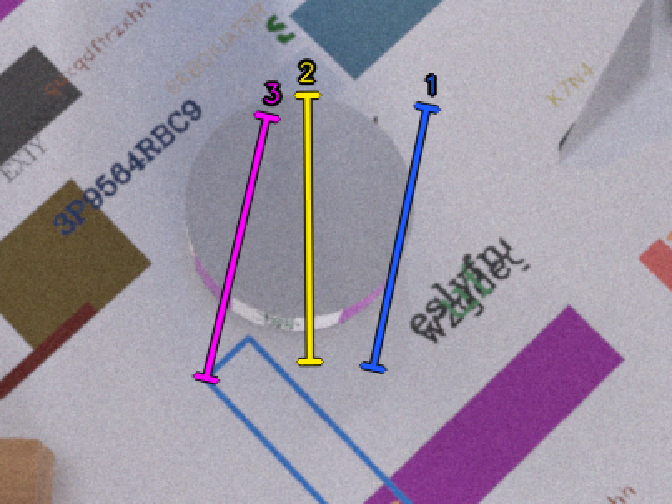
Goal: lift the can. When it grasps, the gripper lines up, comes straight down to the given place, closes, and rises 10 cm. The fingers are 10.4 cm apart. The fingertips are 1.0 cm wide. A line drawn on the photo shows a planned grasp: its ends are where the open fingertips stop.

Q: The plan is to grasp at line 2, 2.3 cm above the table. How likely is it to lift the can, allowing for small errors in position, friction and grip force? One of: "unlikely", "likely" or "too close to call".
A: likely
